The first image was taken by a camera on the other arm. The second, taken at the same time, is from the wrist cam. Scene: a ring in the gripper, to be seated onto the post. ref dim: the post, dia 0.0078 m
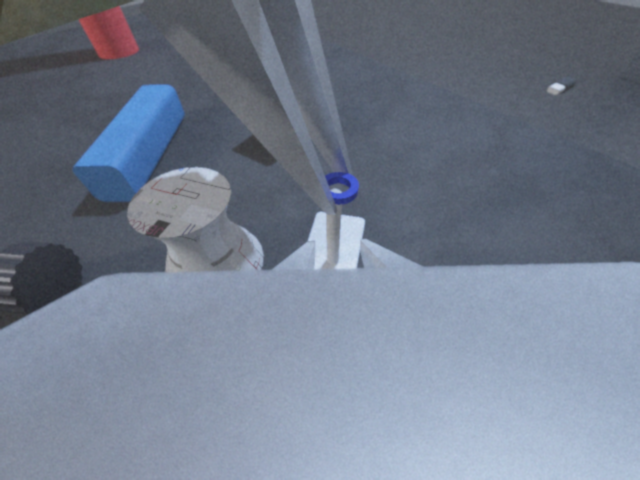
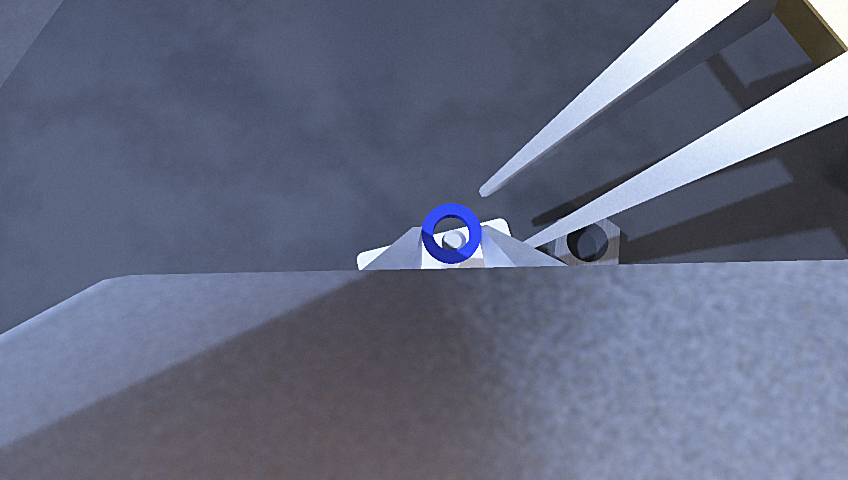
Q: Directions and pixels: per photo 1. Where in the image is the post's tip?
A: (334, 191)

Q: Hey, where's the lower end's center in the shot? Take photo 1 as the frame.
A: (338, 191)

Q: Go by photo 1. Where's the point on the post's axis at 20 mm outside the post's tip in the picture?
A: (334, 155)

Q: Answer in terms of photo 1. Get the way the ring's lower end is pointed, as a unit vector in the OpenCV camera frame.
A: [0.02, 0.62, 0.78]

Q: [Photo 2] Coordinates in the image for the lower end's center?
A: (451, 235)

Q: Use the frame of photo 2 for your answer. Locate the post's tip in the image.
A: (454, 241)

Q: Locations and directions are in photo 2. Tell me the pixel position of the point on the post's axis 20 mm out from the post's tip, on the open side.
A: (457, 226)

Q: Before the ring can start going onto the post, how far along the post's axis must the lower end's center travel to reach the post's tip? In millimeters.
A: 0.1 mm

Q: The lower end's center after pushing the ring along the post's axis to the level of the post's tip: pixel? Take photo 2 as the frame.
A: (451, 235)

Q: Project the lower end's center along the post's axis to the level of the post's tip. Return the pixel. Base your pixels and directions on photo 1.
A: (338, 191)

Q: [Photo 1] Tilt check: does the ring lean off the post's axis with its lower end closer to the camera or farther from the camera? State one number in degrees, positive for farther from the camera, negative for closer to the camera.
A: 0
